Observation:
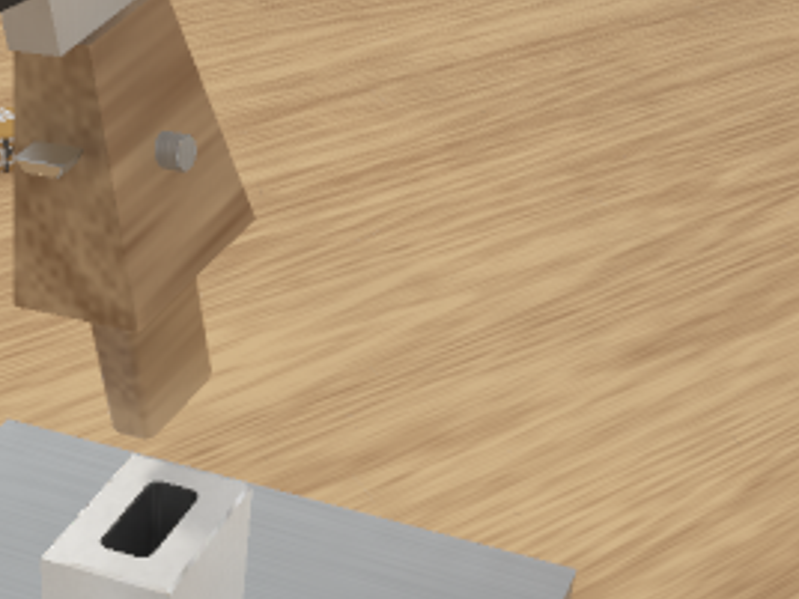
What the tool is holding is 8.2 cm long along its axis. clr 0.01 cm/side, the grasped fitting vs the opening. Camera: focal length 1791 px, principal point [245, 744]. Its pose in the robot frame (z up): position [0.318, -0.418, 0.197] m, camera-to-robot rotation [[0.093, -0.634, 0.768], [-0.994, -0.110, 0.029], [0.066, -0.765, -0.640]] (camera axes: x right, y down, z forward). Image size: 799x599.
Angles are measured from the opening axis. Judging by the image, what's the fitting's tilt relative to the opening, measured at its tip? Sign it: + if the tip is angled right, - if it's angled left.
11°

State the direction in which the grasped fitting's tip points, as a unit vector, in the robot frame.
[0.10, -0.18, -0.98]

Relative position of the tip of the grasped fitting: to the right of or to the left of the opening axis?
Right

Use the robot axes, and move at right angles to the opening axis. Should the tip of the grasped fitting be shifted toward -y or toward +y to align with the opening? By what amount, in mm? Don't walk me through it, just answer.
-y, 1 mm

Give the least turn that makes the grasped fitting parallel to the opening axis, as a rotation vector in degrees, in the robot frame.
[11, 6, 0]

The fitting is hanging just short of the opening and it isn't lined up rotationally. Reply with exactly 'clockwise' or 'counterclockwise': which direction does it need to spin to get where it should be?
counterclockwise

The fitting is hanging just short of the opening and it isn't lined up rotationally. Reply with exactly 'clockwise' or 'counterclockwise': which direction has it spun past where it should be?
clockwise

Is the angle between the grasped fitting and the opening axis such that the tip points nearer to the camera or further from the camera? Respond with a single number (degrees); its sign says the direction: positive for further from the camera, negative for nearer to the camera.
5

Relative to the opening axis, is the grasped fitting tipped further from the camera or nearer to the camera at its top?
Nearer

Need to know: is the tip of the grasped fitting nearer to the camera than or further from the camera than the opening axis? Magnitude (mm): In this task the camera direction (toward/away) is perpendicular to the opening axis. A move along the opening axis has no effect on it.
Further, 14 mm

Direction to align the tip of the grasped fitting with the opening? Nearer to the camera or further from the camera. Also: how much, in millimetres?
Nearer, 14 mm

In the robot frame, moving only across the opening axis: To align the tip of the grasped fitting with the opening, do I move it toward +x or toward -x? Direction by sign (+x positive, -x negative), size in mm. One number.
-14

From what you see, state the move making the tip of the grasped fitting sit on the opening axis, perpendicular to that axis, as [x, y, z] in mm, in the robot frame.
[-14.0, -0.6, 0.0]

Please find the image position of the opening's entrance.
[150, 518]

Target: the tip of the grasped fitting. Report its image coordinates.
[163, 402]

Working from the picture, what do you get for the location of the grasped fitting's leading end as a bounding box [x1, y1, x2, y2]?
[116, 368, 209, 438]

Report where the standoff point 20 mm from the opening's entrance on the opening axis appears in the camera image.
[156, 353]

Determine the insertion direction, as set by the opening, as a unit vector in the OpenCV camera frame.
[-0.07, 0.77, 0.64]

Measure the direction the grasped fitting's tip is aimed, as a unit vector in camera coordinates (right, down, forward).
[0.13, 0.71, 0.70]

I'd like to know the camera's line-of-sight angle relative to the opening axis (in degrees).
57 degrees

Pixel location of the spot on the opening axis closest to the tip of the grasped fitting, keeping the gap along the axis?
[152, 466]

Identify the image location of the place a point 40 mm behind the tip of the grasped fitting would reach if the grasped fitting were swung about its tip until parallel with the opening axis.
[178, 43]
